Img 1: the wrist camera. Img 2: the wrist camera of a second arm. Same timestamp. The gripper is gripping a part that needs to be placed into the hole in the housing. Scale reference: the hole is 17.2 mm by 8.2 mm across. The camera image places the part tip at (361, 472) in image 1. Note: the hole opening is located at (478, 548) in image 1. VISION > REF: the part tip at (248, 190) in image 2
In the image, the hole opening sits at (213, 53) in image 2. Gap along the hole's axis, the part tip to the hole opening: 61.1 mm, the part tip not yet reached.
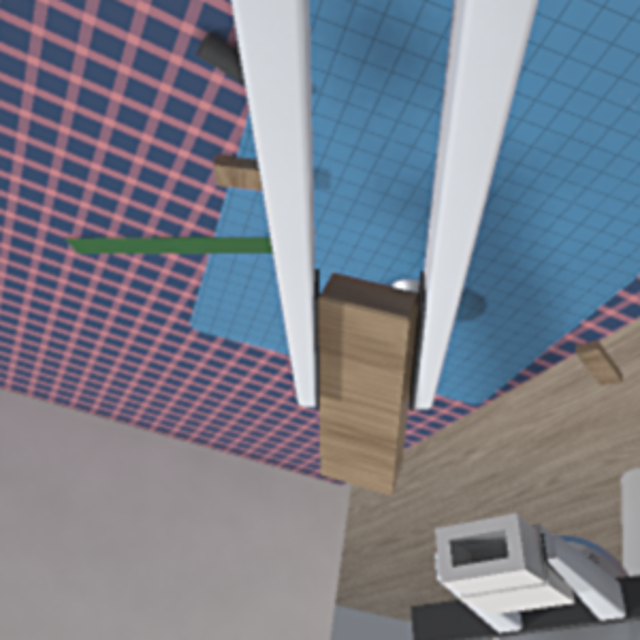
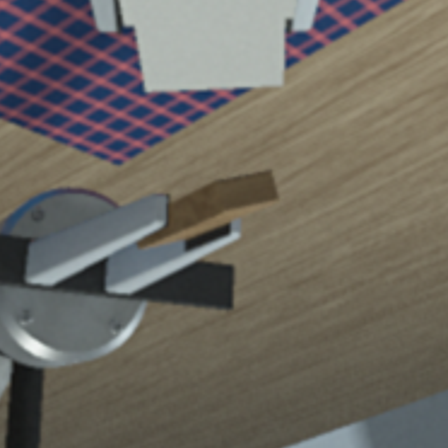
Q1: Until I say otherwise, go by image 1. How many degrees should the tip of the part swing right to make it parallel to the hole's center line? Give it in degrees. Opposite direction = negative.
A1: 27

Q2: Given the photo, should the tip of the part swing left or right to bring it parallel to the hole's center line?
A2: Right

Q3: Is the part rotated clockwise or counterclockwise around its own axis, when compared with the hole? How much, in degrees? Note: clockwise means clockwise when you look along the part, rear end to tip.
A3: 18° clockwise

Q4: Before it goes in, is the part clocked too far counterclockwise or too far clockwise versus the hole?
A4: clockwise

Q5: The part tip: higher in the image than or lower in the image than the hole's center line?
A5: Higher

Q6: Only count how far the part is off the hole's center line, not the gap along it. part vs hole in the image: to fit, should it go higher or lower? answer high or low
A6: low

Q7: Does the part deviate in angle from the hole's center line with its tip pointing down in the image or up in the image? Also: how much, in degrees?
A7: 17° down

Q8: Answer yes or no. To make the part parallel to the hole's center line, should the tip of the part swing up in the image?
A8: Yes

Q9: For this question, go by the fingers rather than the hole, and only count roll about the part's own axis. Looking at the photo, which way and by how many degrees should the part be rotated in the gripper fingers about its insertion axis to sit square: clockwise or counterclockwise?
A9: counterclockwise, 18°

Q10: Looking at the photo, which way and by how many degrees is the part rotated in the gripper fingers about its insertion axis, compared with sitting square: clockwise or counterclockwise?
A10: clockwise, 18°

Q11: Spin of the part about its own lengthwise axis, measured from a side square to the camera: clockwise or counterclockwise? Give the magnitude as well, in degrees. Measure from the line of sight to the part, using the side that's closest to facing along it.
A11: 17° clockwise

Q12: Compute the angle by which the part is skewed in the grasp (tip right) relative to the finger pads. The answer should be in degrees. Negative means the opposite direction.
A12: 0
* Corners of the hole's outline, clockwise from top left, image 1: (449, 539), (505, 529), (509, 557), (452, 567)
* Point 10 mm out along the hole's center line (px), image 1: (466, 541)
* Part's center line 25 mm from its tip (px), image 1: (364, 401)
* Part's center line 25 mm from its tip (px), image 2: (203, 211)
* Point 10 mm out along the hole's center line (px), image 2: (215, 85)
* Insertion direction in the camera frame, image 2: [-0.06, -0.67, -0.74]
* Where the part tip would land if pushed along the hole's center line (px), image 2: (244, 28)
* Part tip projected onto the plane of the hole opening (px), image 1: (455, 532)

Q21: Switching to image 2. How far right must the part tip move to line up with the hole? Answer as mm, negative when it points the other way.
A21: -6.2

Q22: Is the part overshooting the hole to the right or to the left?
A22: right
